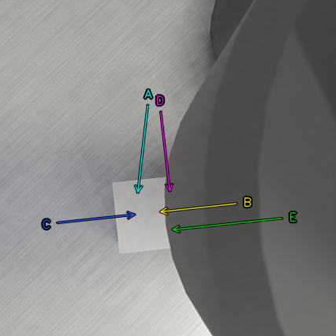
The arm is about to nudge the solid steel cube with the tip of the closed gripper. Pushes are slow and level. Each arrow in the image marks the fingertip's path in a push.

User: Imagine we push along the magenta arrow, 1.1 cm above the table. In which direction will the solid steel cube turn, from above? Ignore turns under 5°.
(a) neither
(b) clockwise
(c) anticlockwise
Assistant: b
